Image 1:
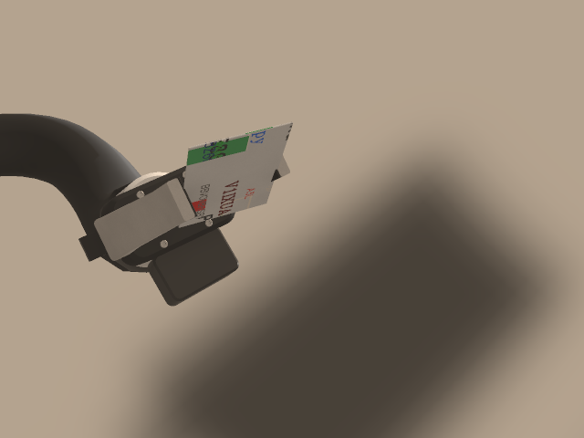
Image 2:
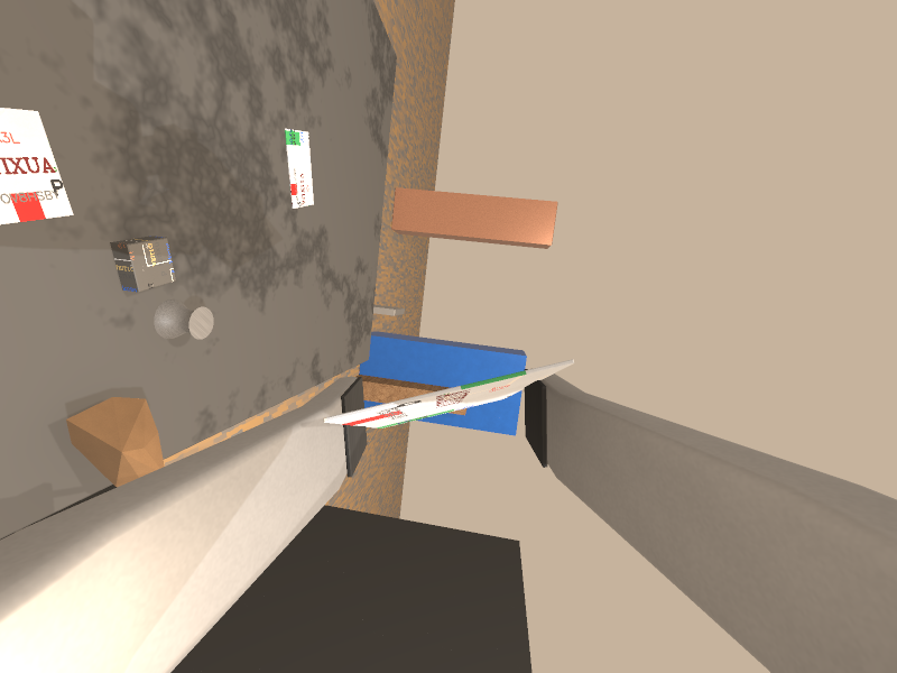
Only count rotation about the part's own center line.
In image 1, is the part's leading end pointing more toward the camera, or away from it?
Toward
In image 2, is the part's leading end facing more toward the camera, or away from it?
Away
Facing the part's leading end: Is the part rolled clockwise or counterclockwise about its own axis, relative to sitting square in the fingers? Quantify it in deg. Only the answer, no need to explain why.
11° clockwise
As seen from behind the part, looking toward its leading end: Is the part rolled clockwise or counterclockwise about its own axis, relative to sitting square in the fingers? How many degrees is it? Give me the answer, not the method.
11° counterclockwise
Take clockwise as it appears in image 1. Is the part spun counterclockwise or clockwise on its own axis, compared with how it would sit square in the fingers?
Clockwise
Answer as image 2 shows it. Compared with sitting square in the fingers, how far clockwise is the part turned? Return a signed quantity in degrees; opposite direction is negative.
-11
